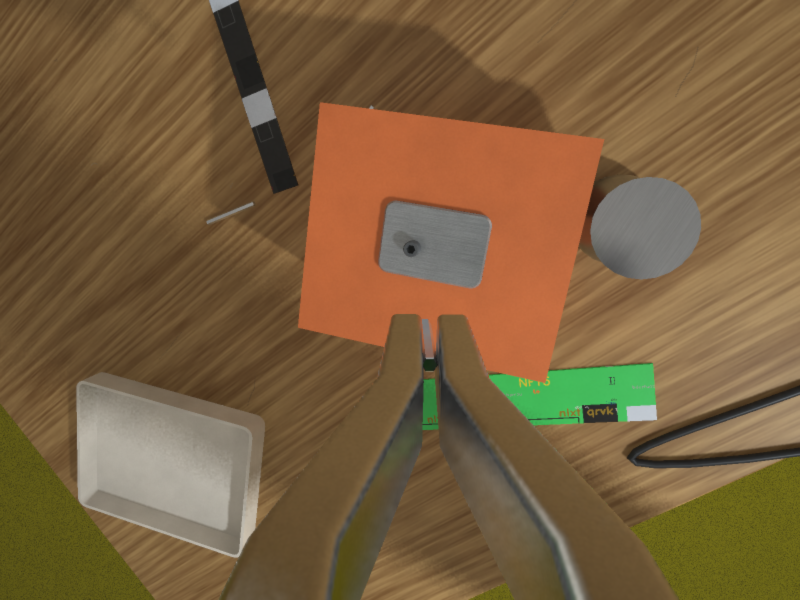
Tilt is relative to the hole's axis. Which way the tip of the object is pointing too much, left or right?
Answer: It points too much to the left.
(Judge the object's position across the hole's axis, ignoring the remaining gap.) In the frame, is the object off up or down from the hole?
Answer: down
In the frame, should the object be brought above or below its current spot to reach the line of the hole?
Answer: Above
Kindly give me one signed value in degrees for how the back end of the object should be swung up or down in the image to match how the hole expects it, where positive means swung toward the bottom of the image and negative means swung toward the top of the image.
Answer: +2°
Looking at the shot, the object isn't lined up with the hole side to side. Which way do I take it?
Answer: Left
